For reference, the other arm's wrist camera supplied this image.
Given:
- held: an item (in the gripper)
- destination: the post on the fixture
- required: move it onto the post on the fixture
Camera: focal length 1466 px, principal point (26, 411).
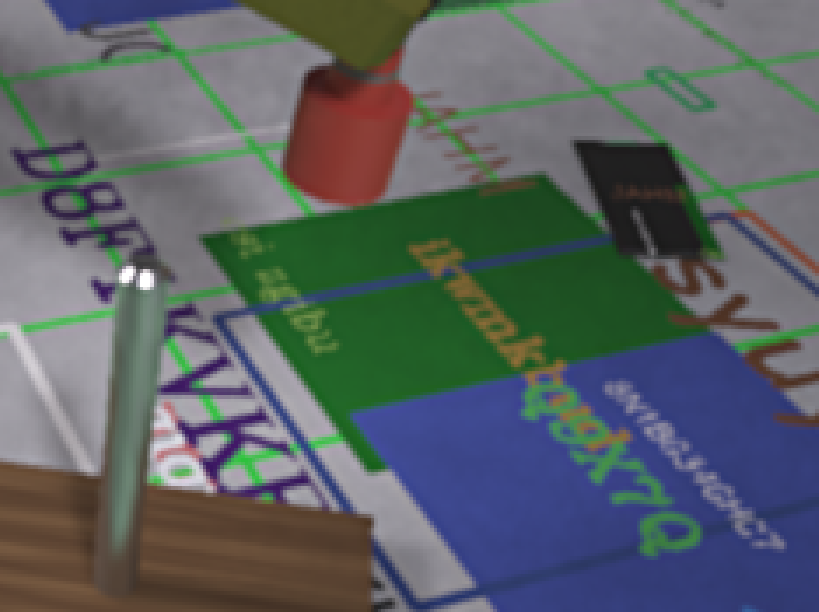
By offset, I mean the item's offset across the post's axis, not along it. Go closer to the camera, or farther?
Closer.
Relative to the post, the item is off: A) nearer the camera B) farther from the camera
B
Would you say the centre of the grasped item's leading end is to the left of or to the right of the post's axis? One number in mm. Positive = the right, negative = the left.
22
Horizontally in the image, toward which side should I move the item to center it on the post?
The left.
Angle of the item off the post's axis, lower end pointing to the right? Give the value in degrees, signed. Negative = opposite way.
-5
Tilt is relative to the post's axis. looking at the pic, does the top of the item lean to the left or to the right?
right
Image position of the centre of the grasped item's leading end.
(333, 177)
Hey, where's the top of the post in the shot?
(145, 262)
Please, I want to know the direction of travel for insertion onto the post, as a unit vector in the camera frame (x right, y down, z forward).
[-0.02, 0.74, 0.67]
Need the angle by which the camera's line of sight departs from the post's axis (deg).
54 degrees
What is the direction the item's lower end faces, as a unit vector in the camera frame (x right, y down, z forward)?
[-0.11, 0.75, 0.65]
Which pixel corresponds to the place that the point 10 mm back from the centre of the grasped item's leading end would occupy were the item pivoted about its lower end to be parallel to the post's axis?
(347, 109)
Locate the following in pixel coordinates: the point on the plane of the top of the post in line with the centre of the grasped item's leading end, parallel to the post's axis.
(332, 184)
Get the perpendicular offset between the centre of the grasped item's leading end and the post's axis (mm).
31 mm
